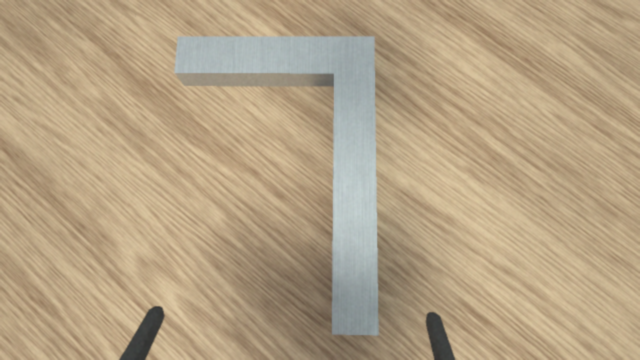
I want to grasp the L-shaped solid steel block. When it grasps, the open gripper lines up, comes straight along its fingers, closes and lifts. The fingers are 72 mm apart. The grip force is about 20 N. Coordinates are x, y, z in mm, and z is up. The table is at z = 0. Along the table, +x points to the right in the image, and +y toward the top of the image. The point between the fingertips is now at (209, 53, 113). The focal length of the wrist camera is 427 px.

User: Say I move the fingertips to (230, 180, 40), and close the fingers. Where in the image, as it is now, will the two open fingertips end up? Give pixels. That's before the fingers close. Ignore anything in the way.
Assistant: (280, 38) and (423, 39)

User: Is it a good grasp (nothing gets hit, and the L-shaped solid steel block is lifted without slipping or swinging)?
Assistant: No.
